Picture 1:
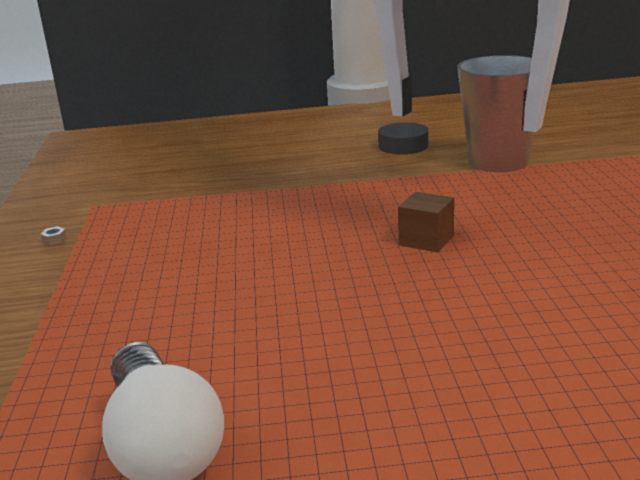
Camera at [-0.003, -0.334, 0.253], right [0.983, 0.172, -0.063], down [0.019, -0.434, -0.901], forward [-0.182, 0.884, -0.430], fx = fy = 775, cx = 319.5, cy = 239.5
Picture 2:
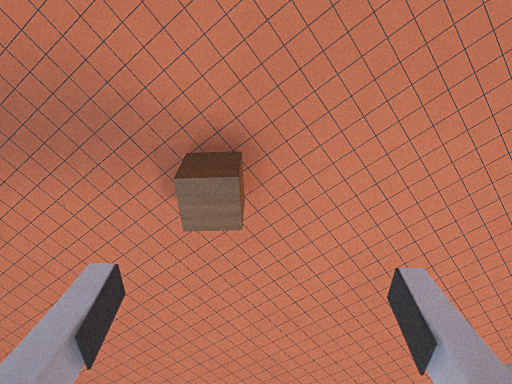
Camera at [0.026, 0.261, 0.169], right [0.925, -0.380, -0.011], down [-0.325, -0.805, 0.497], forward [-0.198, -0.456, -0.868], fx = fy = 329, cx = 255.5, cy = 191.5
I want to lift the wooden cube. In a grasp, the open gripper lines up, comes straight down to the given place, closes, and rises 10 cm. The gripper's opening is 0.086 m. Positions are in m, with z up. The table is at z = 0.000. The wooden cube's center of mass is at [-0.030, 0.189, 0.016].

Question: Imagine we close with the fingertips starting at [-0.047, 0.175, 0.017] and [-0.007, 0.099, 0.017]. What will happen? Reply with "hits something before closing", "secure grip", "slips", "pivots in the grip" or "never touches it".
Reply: hits something before closing
